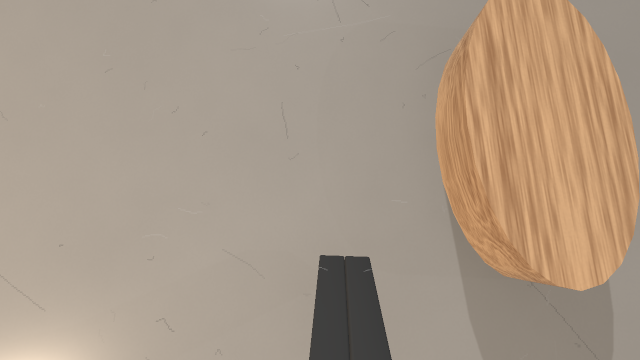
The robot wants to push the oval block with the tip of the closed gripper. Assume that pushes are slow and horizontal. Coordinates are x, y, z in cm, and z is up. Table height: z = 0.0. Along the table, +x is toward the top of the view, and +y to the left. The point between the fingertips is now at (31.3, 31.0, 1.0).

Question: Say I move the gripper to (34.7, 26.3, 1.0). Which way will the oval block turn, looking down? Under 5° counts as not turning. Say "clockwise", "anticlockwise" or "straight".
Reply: straight

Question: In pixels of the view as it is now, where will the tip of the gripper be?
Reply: (480, 164)

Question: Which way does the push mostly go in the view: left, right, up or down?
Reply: right
